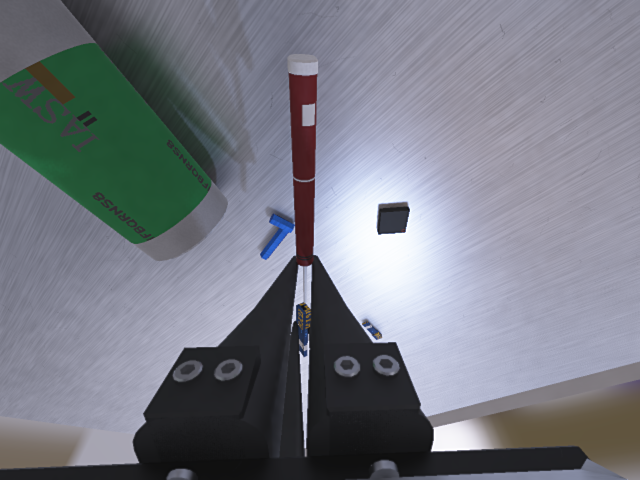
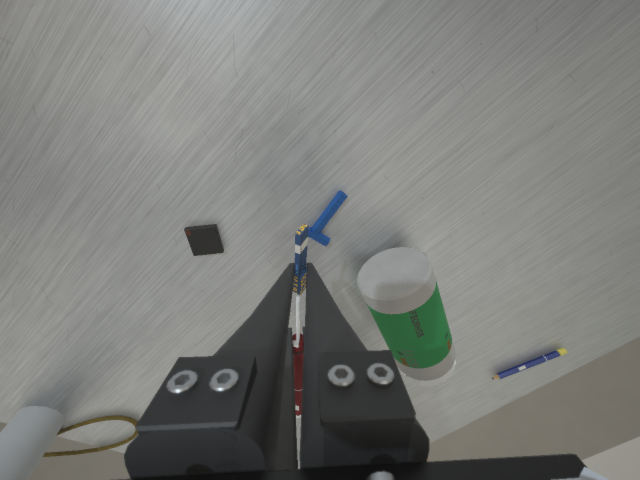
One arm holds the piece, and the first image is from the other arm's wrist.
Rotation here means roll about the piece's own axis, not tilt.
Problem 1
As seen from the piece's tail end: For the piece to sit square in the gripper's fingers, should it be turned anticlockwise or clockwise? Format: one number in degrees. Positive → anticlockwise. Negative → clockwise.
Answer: 27
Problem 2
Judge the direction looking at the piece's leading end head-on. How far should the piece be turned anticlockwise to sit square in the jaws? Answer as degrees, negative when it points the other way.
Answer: -27
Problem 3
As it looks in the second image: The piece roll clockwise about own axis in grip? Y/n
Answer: yes
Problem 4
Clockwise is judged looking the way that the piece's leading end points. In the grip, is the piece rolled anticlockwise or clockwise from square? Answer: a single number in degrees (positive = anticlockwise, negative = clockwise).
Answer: -27
